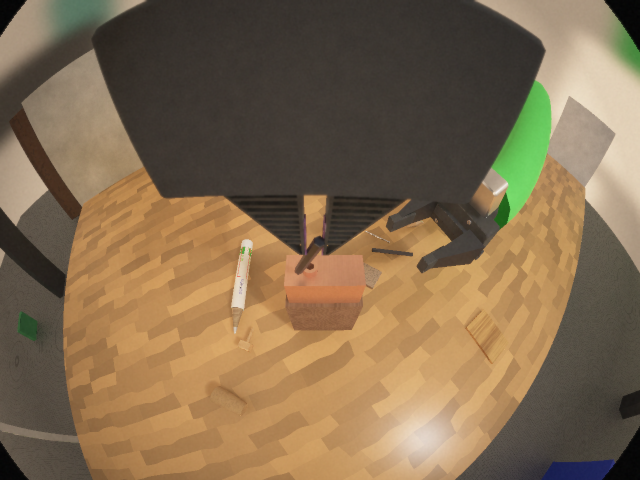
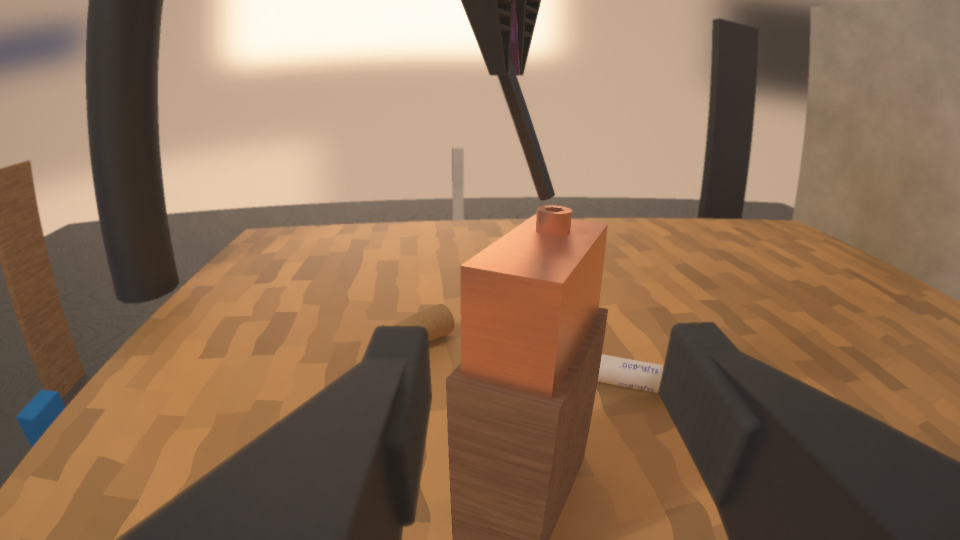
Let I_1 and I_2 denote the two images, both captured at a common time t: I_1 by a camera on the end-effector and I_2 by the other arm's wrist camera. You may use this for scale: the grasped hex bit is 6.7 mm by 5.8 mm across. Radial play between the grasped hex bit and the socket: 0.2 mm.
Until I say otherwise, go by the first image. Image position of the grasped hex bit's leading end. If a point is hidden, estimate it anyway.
(298, 270)

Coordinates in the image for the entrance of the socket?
(309, 266)

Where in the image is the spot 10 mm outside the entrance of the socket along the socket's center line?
(309, 259)

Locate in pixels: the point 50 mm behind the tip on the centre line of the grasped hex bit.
(312, 250)

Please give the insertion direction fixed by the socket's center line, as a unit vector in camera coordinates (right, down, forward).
[0.02, 0.61, 0.79]

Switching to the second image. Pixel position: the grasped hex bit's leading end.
(547, 197)

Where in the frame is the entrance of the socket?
(554, 209)

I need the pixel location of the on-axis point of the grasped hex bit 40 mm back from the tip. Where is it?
(512, 93)

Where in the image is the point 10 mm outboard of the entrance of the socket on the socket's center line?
(555, 181)

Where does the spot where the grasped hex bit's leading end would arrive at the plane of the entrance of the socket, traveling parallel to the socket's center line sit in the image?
(546, 202)

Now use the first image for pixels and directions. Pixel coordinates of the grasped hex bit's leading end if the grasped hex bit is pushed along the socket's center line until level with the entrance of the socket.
(298, 272)

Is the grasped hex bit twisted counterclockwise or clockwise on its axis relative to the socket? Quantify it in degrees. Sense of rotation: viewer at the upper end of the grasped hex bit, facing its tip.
Hard to tell from this view: probably between 22° clockwise and 6° counterclockwise. A closer look or another angle would help.

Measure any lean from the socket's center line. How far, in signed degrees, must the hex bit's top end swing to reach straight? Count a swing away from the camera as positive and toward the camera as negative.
+17°

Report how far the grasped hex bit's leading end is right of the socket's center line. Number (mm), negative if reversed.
-9.4

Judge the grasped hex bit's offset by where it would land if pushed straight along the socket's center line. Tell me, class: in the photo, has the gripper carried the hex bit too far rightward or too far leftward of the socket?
It has carried it too far leftward.

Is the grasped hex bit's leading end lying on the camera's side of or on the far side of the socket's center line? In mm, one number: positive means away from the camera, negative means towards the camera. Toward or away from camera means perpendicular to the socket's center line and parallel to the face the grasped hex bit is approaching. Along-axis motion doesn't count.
-4.3

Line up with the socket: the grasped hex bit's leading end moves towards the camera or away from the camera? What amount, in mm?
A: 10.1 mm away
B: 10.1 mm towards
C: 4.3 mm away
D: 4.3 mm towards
C

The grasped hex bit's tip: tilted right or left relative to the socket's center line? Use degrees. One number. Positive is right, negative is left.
-12

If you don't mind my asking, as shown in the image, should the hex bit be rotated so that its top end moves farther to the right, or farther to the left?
Its top end should move 12° farther to the left.
